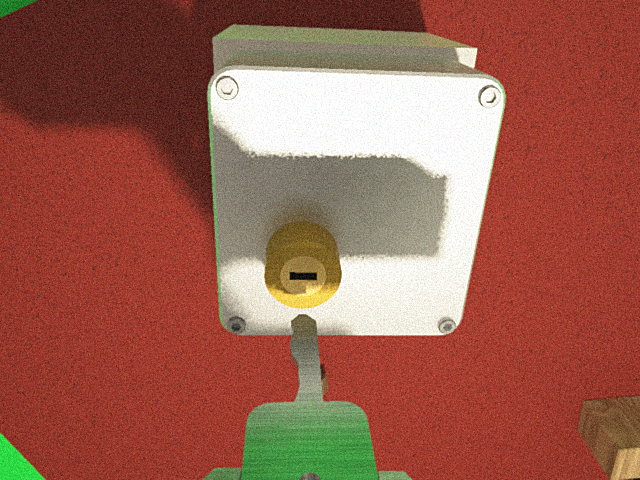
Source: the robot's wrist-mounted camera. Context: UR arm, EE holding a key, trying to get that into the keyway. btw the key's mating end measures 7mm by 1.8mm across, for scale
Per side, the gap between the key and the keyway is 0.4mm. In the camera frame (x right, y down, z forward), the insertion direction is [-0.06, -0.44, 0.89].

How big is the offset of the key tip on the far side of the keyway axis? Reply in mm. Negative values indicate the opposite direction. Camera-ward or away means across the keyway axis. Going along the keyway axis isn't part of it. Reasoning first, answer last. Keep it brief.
Tip at (302, 316), keyway at (303, 276)
Gap along the axis ≈ 10.5 mm
Pushed straight in, it lands at (301, 295)
Its miss has a component of 19.6 px to the far side
Scale that way ≈ 3.0 px/mm
Offset = 19.6 / 3.0 = 6.5 mm
Answer: 6.5

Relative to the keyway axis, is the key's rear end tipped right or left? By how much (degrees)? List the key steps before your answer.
Tip at (302, 316)
30 mm back along its center line: (306, 397)
If it were straight, that would be at (306, 397)
The difference has a component of 0.0 px right
At about 4.63 px/mm, that's 0.0 / 4.63 = 0.0 mm
Its rear end leans asin(0.0 / 30) = 0° that way
Answer: 0°

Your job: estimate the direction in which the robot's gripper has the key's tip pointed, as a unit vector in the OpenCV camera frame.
[-0.06, -0.44, 0.89]

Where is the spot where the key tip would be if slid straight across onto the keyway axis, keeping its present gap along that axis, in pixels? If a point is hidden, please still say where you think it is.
(304, 296)
